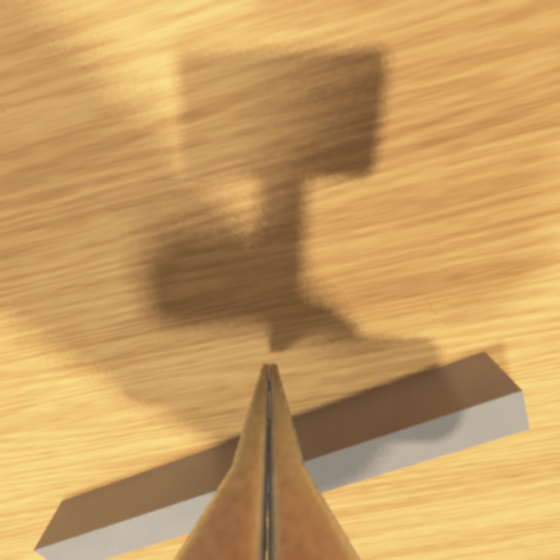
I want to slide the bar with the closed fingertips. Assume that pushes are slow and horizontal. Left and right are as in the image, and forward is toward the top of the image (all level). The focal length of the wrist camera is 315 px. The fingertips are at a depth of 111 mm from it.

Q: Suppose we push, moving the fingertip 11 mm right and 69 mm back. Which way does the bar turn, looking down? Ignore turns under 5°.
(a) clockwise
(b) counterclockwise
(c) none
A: a

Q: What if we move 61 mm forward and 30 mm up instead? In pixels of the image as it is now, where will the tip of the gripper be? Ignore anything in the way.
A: (263, 224)
